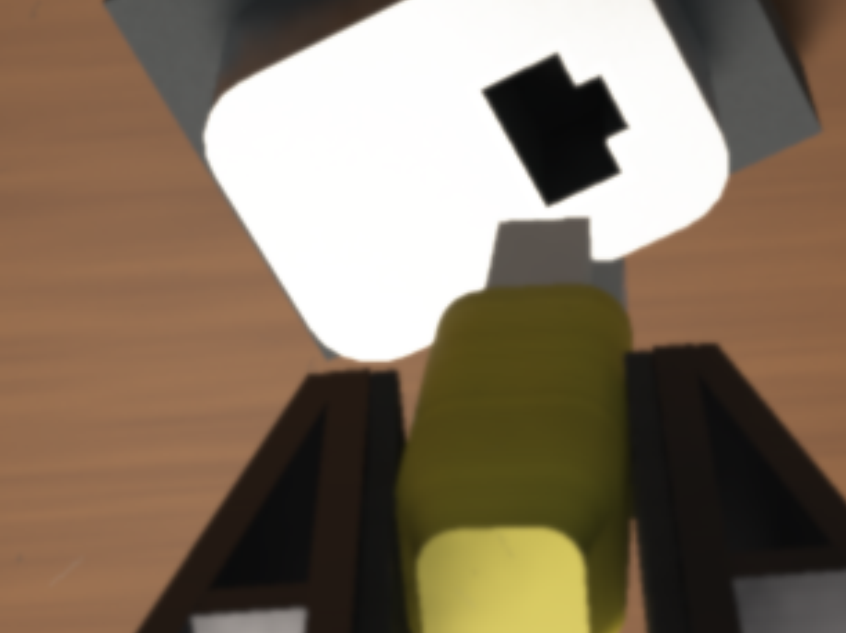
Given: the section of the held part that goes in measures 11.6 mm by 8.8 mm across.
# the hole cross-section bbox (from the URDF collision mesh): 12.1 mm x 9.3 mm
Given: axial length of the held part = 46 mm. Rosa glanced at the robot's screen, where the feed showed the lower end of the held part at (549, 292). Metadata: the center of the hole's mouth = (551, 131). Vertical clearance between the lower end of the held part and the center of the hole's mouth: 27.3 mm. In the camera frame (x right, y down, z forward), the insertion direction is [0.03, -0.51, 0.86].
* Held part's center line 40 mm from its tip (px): (510, 556)
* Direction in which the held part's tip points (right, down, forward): [0.12, -0.43, 0.89]
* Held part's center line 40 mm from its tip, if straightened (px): (571, 611)
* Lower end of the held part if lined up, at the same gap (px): (564, 289)
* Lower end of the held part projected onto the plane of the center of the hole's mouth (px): (539, 133)
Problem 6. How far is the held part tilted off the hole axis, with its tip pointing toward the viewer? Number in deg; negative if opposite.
-6
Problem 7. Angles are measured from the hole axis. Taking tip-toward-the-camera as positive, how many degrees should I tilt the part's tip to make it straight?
6 degrees
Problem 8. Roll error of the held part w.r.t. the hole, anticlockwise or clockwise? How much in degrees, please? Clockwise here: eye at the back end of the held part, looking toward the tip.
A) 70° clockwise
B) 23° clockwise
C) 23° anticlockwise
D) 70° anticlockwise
B
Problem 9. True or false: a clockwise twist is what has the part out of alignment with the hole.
True
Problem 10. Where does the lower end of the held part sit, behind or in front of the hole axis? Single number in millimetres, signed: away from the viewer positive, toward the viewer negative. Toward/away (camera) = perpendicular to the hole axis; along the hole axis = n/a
0
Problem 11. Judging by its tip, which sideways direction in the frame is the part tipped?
Right
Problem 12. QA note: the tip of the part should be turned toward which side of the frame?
Left
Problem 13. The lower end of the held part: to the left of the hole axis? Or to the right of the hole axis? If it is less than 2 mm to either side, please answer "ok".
ok
